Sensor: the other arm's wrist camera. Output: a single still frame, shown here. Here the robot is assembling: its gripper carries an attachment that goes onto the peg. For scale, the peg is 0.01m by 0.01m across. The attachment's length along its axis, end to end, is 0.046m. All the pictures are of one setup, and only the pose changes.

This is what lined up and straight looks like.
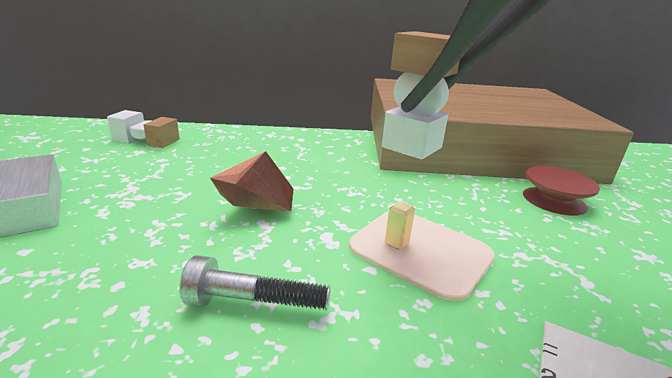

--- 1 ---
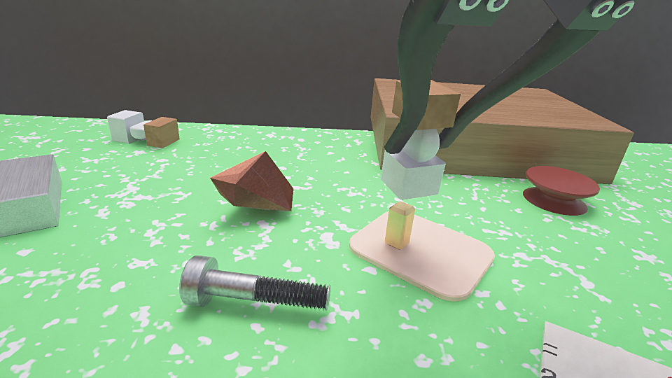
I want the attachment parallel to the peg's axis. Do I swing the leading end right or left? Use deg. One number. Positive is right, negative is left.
1

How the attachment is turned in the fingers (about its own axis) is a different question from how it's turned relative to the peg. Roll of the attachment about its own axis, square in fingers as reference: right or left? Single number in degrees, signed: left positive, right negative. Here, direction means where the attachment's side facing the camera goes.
0

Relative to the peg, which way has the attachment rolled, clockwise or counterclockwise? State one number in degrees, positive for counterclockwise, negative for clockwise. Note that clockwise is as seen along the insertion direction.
-31

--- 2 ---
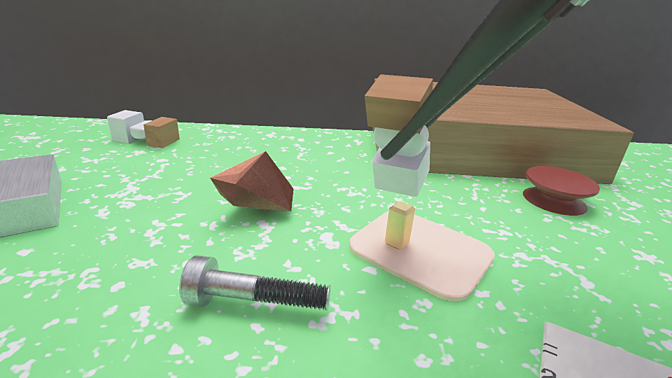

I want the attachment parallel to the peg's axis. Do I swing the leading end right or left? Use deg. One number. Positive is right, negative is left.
-8

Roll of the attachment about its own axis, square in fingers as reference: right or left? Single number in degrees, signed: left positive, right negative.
-5

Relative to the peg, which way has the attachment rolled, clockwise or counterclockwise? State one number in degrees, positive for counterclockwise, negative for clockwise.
12

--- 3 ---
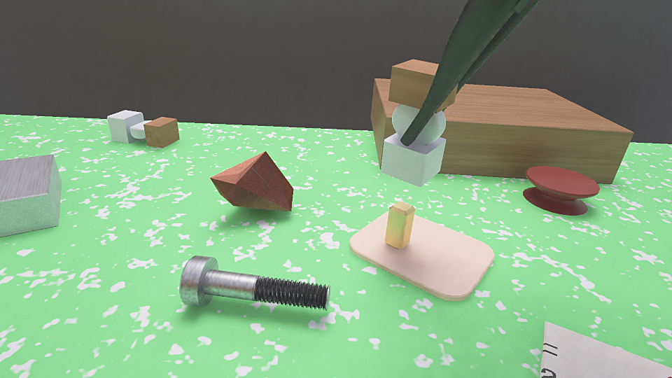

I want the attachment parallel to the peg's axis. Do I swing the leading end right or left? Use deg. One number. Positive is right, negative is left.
0

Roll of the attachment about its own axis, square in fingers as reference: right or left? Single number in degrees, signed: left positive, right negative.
1

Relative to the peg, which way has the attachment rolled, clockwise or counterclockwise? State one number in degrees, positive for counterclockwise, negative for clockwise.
0

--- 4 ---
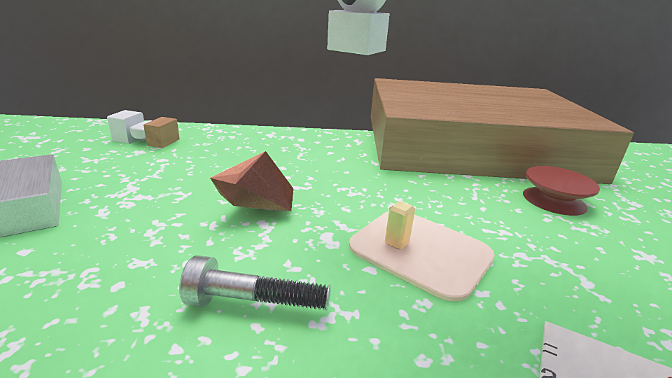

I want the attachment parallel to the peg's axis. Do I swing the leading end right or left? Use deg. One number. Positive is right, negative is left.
0

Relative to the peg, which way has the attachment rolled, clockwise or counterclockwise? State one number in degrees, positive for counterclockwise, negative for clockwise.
9
